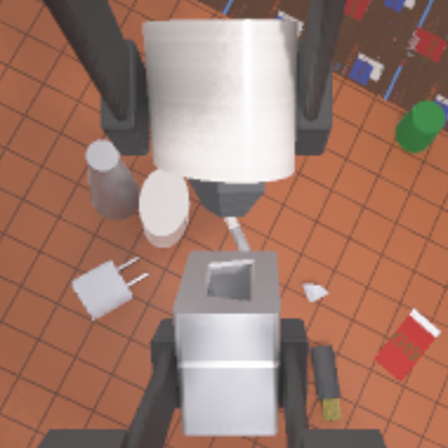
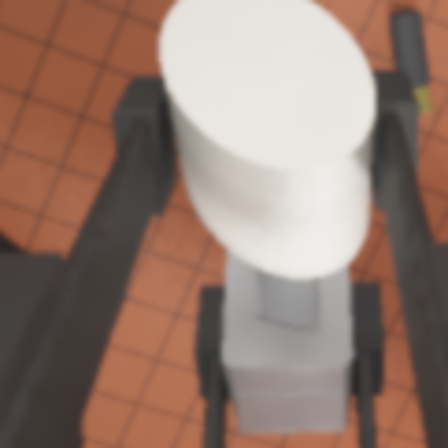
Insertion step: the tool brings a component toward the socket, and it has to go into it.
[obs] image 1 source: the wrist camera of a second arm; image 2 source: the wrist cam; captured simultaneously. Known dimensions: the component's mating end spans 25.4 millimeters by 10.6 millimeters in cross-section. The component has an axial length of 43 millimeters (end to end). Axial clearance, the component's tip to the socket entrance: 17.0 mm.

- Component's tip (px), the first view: [222, 211]
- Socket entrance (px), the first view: [230, 278]
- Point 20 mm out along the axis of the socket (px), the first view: [228, 203]
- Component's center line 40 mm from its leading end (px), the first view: [217, 35]
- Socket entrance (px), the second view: [287, 270]
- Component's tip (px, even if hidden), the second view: [275, 213]
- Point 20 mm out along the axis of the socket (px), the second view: [283, 219]
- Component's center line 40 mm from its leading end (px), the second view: [265, 76]
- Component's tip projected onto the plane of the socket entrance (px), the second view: [279, 257]
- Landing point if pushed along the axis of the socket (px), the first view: [224, 273]

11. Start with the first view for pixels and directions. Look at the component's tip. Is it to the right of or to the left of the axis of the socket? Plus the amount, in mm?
Left, 1.5 mm

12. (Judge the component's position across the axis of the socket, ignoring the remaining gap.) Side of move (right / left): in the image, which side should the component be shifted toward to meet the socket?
Right

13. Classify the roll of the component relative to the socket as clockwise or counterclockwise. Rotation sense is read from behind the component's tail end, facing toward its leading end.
Counterclockwise

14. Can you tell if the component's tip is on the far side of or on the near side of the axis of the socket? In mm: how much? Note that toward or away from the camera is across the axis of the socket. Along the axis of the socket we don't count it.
Far side, 3.4 mm

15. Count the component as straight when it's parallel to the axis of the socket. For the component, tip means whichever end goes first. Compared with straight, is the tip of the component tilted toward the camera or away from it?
The tip is tilted 2° toward the camera.

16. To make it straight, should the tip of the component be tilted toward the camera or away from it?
The tip should be tilted 2° away from the camera.

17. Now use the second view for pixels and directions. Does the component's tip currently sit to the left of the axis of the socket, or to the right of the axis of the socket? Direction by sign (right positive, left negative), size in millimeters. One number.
-1.4
